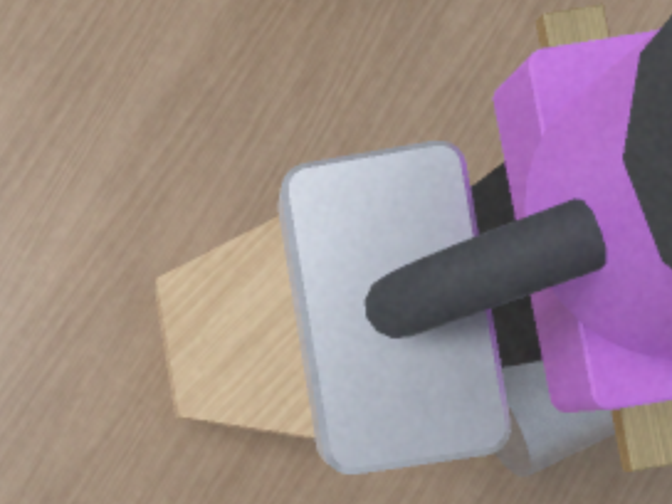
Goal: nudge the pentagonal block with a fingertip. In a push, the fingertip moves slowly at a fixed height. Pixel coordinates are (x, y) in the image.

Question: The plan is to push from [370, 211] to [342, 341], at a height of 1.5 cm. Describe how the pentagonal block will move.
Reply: It slides, and turns clockwise by about 35° (seen from above).
